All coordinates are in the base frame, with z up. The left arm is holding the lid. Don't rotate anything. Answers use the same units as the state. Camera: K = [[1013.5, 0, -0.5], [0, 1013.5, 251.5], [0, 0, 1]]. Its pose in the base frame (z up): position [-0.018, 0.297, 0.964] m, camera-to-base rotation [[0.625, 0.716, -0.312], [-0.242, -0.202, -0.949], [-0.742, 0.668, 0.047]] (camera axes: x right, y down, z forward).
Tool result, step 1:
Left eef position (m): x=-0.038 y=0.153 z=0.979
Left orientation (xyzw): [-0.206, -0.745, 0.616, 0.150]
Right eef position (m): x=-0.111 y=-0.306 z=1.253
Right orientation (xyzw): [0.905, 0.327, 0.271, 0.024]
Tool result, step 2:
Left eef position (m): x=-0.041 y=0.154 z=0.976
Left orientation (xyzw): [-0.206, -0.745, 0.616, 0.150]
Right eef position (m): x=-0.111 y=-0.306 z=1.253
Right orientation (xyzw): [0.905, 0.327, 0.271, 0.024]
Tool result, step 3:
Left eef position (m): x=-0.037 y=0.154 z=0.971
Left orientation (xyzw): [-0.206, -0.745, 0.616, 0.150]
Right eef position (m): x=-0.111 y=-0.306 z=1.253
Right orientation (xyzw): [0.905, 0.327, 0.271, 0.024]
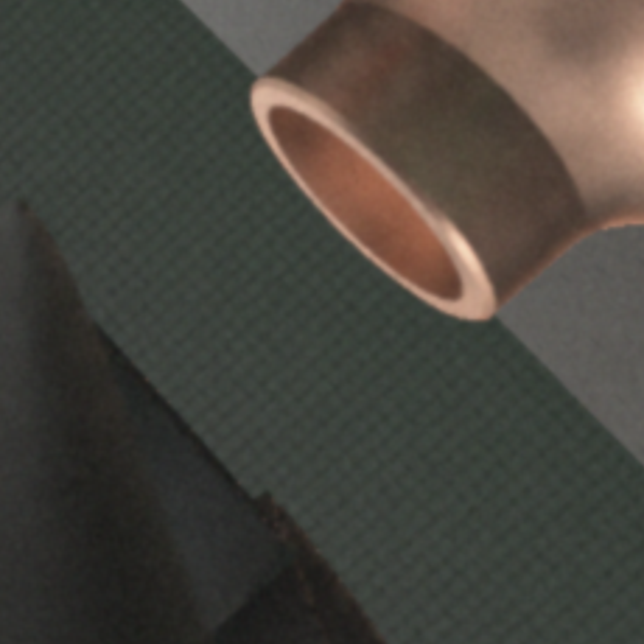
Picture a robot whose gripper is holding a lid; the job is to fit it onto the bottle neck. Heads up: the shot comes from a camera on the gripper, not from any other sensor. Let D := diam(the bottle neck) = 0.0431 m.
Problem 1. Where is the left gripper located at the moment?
x=-0.037 y=0.154 z=0.971

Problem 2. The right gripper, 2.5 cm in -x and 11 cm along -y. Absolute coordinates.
x=-0.136 y=-0.416 z=1.253
